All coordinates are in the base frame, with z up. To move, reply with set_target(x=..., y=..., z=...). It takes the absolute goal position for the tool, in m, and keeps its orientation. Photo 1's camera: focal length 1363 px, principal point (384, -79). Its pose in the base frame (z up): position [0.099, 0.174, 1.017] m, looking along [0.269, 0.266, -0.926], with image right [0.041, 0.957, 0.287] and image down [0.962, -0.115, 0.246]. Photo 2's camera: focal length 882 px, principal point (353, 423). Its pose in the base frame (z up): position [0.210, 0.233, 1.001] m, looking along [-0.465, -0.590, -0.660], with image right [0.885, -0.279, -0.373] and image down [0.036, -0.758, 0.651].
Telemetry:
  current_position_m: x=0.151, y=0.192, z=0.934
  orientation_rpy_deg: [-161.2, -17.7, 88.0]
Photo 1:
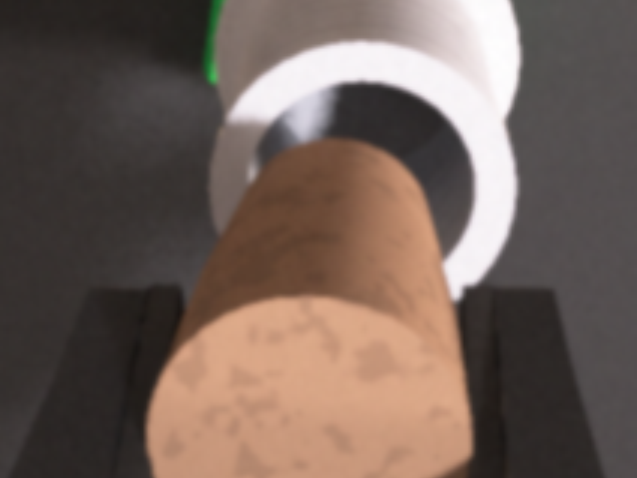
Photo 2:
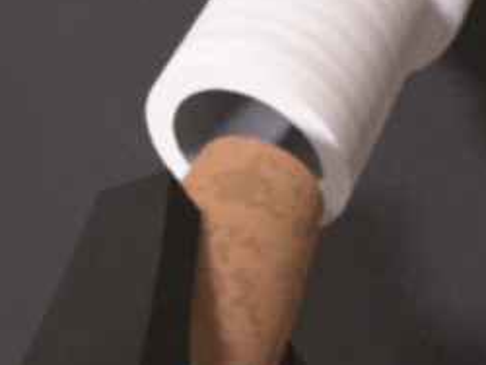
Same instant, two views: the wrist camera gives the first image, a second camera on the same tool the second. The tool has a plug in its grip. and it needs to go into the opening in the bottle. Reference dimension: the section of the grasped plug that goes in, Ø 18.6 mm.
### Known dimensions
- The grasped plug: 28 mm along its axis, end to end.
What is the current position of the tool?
x=0.151, y=0.192, z=0.934

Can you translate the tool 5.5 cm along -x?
set_target(x=0.096, y=0.192, z=0.934)

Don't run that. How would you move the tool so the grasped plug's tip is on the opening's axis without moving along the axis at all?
set_target(x=0.149, y=0.194, z=0.935)
